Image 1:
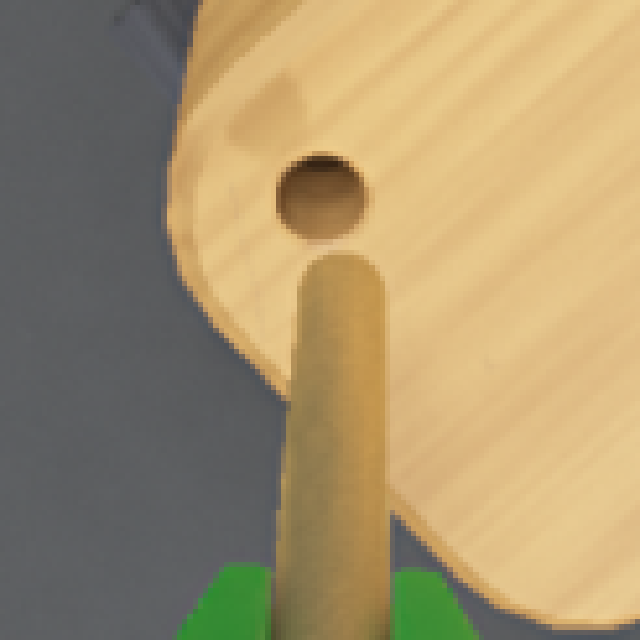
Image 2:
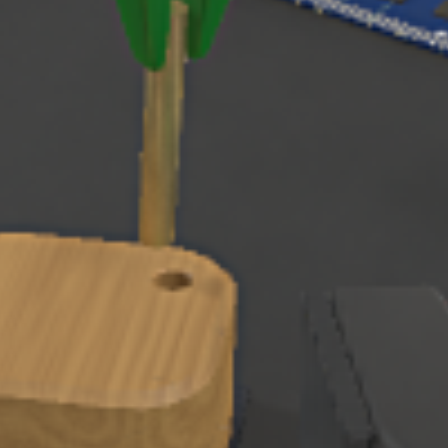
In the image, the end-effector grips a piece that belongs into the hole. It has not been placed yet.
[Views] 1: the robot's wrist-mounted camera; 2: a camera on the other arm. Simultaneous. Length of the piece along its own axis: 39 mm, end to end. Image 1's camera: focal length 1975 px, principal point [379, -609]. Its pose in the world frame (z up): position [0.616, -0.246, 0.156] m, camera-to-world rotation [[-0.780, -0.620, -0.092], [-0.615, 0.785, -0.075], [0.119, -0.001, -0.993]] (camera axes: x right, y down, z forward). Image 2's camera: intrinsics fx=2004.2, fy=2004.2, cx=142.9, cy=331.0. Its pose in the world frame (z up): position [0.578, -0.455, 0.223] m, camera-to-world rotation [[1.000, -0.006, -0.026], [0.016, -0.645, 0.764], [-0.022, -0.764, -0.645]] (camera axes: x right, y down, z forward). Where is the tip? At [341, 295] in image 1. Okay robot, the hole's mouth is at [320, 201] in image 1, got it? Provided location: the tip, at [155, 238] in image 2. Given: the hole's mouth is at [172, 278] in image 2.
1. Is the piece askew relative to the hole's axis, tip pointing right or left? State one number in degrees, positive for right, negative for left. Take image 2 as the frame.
-2
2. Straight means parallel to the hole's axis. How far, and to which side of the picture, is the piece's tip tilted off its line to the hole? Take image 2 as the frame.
2° to the left
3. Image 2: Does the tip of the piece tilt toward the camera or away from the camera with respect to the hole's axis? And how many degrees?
Away, 1°
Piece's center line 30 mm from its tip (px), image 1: [330, 619]
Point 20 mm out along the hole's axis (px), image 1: [317, 384]
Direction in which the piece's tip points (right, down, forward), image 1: [0.00, -0.04, 1.00]
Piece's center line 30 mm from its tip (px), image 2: [165, 63]
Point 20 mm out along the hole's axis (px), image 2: [174, 164]
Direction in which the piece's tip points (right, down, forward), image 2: [-0.05, 0.83, 0.56]
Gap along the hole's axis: 6.4 mm
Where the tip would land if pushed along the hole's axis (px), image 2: [155, 274]
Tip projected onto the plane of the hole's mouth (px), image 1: [341, 241]
